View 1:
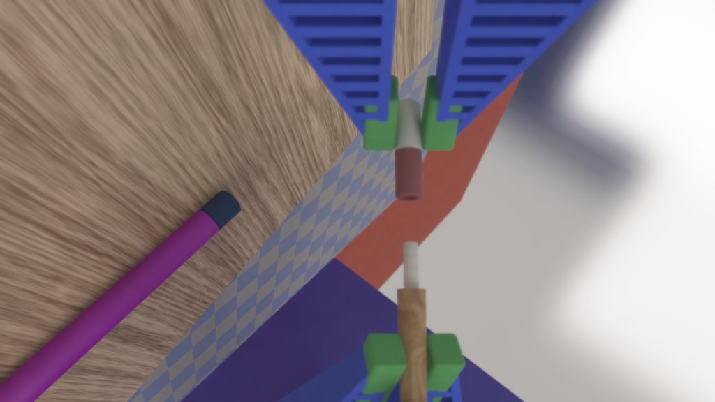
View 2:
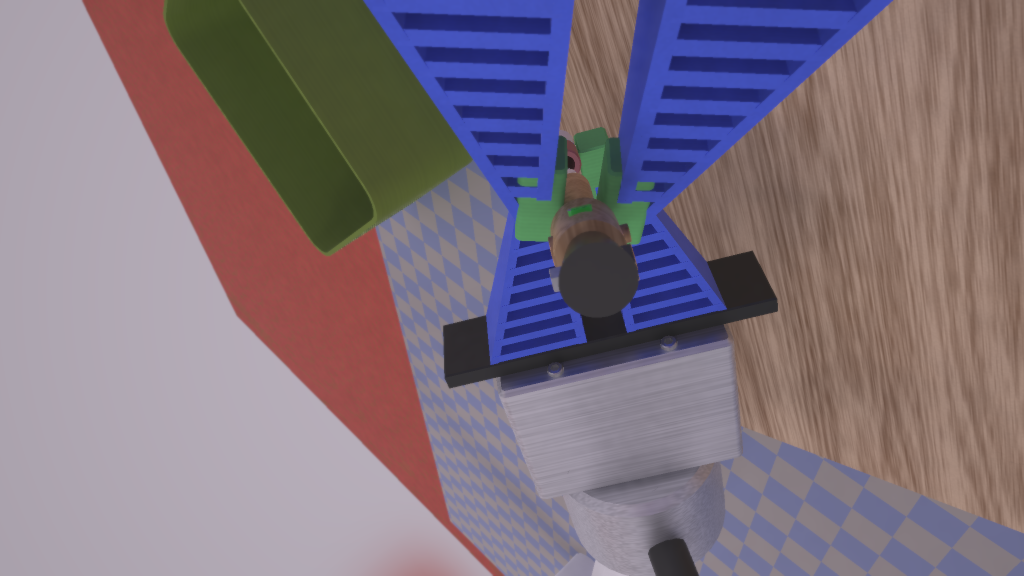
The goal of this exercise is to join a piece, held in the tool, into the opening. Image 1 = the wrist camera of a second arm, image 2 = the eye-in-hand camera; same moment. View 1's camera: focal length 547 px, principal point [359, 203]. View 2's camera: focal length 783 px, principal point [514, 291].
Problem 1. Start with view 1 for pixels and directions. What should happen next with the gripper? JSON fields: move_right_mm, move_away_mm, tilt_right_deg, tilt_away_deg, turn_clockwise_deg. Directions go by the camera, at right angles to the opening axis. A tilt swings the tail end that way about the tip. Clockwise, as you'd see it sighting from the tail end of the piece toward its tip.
{"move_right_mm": 0.0, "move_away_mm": 0.1, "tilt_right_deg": 0, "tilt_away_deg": 0, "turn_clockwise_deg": 0}
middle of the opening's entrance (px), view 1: [409, 198]
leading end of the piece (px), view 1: [410, 243]
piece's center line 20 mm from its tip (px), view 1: [412, 323]
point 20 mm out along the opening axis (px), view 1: [411, 275]
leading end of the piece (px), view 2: [569, 177]
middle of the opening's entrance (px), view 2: [565, 164]
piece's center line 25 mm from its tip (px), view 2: [577, 207]
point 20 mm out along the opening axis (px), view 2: [571, 185]
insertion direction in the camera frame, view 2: [0.00, -0.36, 0.93]
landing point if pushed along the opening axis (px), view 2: [565, 165]
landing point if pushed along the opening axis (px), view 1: [409, 198]
